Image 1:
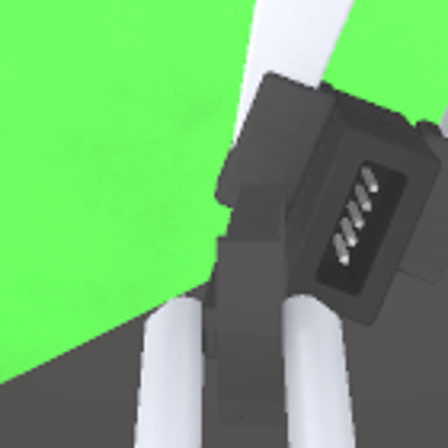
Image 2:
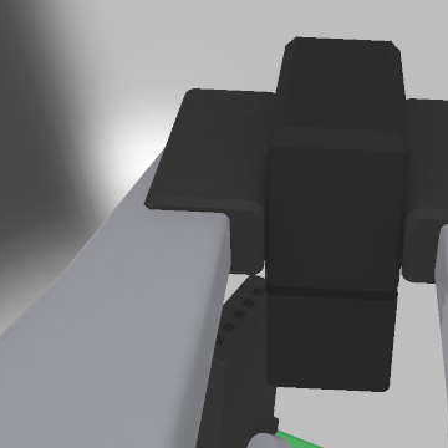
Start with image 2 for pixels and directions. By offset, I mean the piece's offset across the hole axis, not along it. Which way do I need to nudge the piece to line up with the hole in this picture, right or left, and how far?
Right, 8.7 mm
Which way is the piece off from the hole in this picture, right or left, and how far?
Left, 8.7 mm
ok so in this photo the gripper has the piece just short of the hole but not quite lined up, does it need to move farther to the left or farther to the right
farther to the right
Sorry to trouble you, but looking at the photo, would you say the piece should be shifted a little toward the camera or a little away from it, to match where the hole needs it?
toward
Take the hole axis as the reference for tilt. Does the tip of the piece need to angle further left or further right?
Further left
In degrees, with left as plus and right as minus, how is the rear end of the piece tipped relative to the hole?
+4°
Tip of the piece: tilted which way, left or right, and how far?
4° to the right
